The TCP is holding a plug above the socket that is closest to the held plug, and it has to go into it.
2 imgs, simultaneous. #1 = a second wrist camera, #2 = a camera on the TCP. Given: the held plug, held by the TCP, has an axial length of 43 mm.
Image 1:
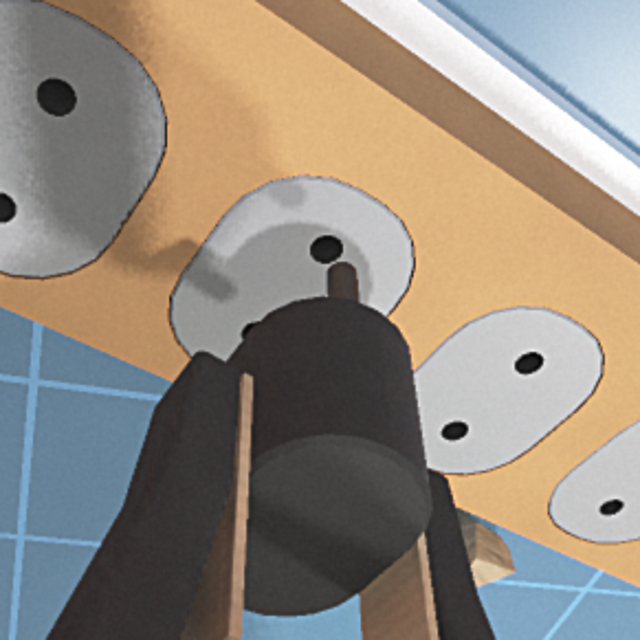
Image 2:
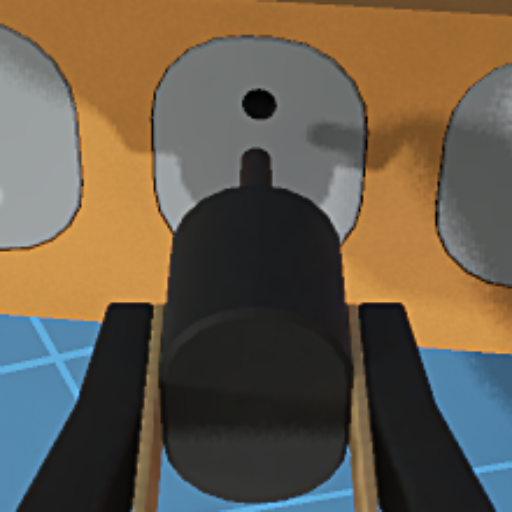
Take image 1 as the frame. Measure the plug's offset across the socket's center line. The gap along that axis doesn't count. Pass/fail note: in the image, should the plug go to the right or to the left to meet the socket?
To the left
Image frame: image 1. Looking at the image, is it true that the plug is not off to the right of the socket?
No
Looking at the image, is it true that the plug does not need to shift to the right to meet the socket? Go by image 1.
Yes
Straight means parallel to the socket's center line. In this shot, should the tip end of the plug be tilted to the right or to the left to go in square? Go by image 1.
It should be tilted to the left.
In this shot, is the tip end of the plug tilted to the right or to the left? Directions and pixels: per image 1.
It's tilted to the right.
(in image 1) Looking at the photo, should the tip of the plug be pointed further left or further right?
It should be pointed further left.
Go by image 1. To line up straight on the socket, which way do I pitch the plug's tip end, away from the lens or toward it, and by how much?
Toward the lens, 4°
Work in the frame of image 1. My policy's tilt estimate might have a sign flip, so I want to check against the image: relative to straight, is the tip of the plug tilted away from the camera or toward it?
The tip is tilted away from the camera.
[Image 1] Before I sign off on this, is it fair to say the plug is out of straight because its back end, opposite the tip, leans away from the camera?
No
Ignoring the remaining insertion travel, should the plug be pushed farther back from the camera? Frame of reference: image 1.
Yes.
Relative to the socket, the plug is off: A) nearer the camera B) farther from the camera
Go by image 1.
A
